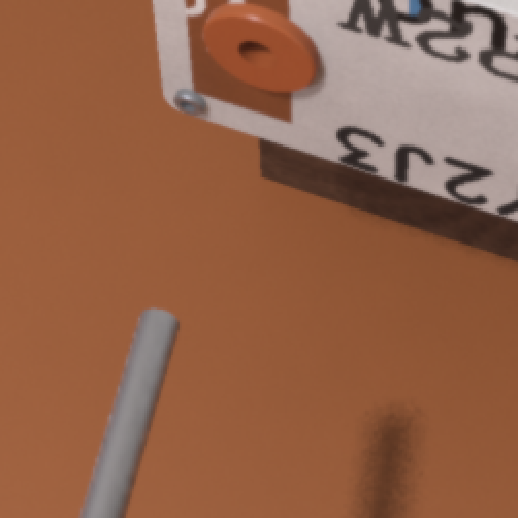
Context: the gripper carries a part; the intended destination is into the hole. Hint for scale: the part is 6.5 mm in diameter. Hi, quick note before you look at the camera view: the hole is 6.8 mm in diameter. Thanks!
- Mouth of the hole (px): (258, 55)
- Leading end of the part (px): (159, 322)
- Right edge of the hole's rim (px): (277, 64)
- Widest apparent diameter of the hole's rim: 42 px
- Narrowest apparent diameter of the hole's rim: 22 px
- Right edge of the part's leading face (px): (179, 329)
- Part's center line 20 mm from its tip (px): (129, 425)
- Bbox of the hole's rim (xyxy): [238, 41, 277, 68]
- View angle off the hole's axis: 59 deg
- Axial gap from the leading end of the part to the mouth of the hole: 45.5 mm
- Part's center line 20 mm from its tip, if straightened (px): (107, 430)
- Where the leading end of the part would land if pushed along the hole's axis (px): (268, 93)
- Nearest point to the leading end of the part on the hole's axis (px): (145, 286)
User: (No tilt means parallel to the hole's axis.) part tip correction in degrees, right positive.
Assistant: 7
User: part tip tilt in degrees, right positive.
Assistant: -7
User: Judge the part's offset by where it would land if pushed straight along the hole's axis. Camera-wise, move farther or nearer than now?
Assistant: Nearer
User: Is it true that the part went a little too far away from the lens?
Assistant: Yes
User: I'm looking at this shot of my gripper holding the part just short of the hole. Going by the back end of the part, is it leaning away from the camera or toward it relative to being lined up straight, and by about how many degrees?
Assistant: Toward the camera, 12°
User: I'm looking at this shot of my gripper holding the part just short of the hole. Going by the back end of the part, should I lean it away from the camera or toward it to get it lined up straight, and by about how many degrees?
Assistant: Away from the camera, 12°
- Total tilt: 14 deg
